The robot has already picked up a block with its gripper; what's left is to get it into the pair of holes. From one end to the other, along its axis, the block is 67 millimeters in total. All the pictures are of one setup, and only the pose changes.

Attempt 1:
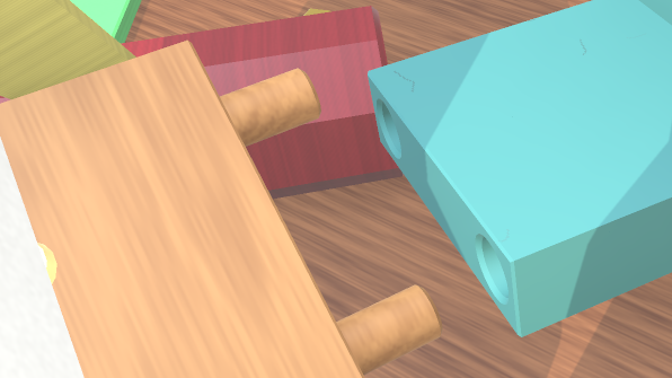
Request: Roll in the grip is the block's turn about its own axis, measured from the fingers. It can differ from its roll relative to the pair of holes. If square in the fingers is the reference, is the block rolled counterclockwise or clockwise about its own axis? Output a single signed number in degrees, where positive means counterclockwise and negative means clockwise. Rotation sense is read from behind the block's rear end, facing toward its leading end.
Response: 0
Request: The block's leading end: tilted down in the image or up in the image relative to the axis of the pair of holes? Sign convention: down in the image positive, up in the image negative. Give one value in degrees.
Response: -3
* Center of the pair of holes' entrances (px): (435, 192)
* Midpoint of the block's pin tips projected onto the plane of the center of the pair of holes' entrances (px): (429, 174)
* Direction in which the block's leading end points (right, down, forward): [0.84, -0.39, 0.37]
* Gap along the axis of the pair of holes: 0.010 m

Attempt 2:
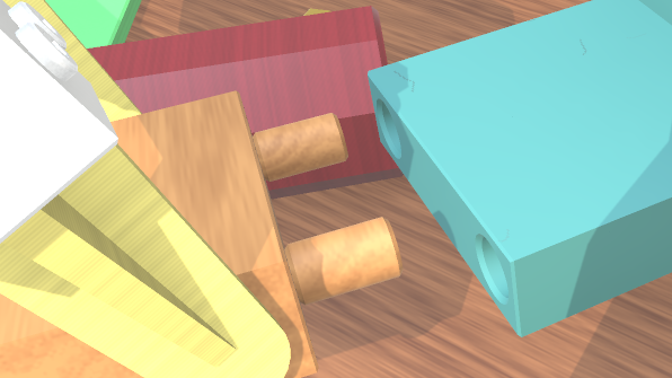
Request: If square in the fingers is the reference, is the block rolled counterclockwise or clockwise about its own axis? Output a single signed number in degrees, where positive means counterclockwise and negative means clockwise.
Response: 0
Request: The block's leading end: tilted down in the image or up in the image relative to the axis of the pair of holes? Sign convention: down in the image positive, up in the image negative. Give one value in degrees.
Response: 4
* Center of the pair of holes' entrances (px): (435, 192)
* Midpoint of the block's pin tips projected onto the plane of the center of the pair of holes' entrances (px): (424, 163)
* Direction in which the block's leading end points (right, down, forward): [0.93, -0.28, 0.25]
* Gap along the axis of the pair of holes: 0.010 m
